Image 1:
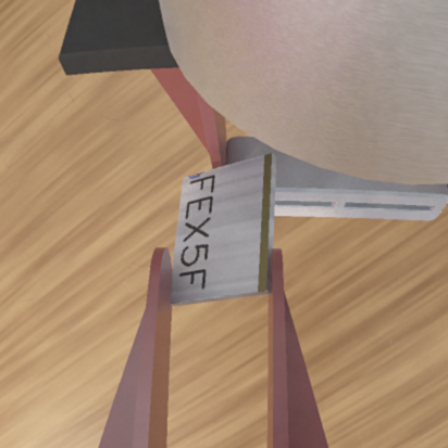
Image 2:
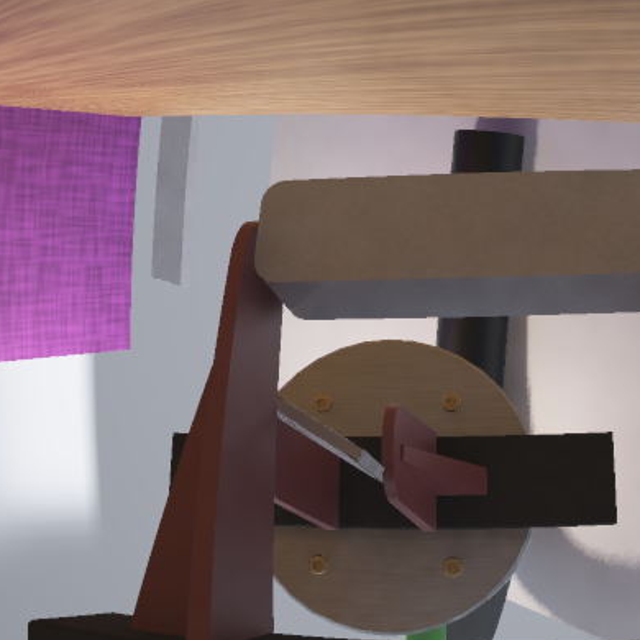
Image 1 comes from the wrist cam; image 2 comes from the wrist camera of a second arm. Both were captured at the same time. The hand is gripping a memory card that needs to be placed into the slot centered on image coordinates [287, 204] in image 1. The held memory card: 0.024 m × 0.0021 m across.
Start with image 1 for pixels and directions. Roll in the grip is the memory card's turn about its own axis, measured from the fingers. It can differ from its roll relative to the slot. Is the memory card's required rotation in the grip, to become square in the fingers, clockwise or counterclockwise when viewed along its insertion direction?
Clockwise

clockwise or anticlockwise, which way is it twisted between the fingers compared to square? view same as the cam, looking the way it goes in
anticlockwise

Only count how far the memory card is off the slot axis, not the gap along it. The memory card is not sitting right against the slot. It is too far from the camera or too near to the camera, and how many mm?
Too near to the camera, by 21 mm.

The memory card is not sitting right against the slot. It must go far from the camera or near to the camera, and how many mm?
Far from the camera, by 21 mm.

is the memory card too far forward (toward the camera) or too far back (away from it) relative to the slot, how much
too far forward, 21 mm

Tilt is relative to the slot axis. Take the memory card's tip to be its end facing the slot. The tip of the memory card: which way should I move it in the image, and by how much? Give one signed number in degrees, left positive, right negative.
2.5°

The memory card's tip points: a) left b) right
b

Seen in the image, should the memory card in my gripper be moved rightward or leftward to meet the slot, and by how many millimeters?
Rightward, 15 mm

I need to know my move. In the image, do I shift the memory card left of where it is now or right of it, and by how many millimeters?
Right of it, 15 mm

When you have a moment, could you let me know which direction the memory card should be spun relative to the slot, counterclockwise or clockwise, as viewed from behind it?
Clockwise

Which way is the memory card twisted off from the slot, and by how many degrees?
Counterclockwise, 30.5°

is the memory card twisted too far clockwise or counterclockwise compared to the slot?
counterclockwise
